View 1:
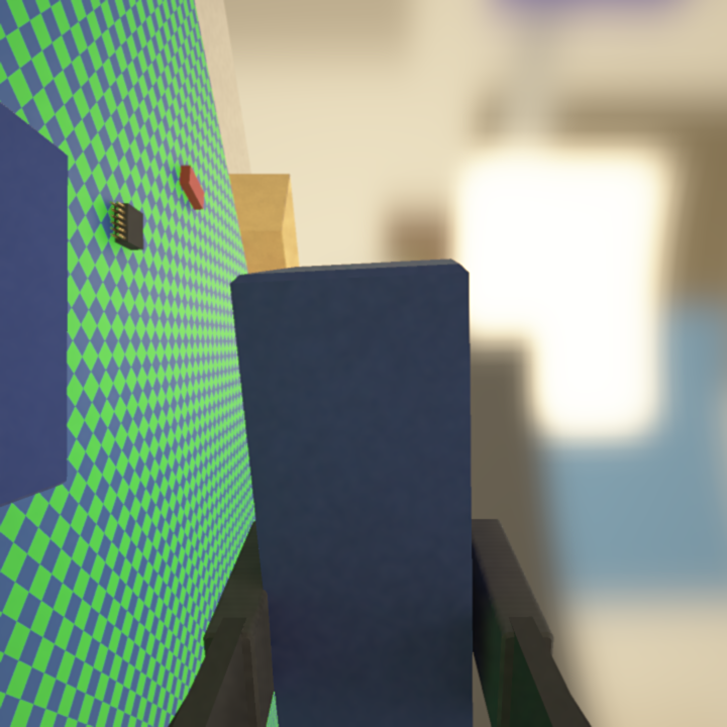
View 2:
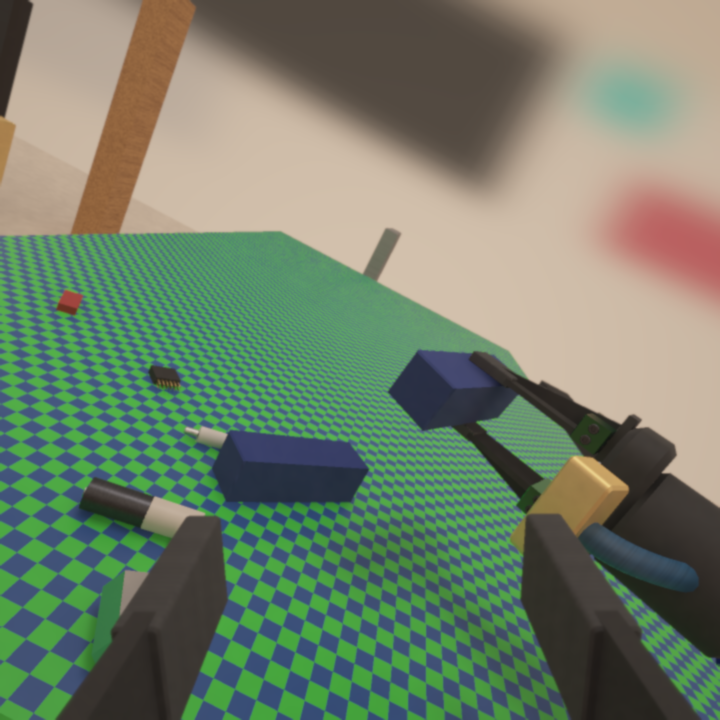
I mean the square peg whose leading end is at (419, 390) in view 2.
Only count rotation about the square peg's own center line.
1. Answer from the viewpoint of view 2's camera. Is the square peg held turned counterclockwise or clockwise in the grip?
Clockwise
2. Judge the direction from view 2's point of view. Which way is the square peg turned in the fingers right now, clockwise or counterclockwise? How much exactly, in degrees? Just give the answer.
Clockwise, 6°
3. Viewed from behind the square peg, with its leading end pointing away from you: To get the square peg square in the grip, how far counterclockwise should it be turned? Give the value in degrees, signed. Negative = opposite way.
-6
